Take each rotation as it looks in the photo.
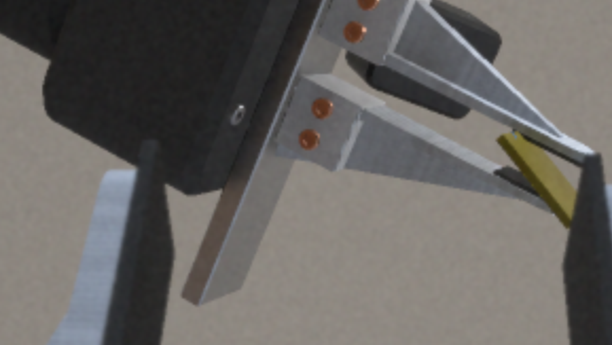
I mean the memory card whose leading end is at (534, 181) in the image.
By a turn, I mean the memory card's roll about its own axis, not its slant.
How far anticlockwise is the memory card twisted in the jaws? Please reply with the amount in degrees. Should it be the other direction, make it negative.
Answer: -25
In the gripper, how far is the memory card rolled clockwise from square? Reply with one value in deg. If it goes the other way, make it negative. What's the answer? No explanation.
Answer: 25
